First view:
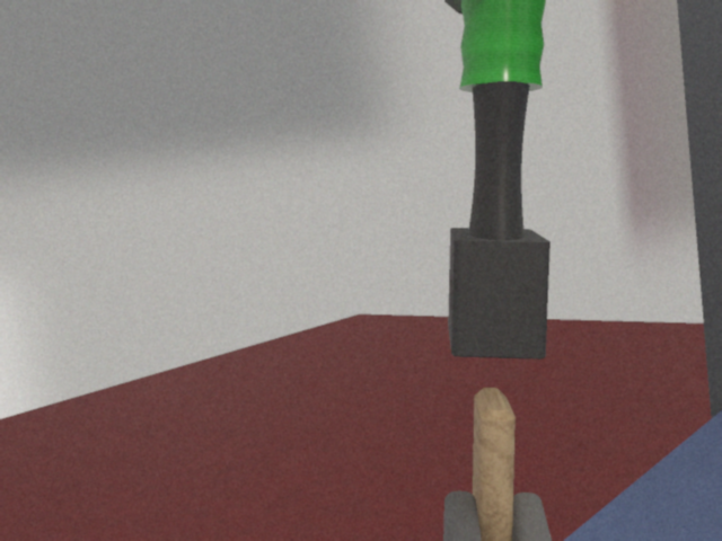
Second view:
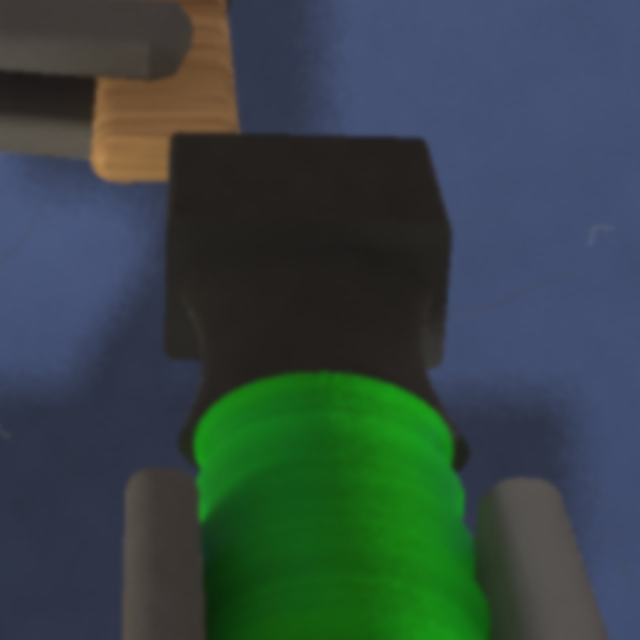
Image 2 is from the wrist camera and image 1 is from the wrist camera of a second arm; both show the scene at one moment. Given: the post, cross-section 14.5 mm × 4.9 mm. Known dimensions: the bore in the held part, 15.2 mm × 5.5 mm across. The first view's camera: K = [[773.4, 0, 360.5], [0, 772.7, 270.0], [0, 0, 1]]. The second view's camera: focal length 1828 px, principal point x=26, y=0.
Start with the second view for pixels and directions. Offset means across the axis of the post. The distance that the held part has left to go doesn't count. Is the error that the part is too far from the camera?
Yes

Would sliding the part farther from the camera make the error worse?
Yes

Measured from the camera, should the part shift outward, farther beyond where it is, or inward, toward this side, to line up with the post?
Inward

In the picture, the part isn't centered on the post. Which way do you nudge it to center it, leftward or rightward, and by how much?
Leftward, 11.7 mm

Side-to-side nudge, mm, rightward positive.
-11.7 mm
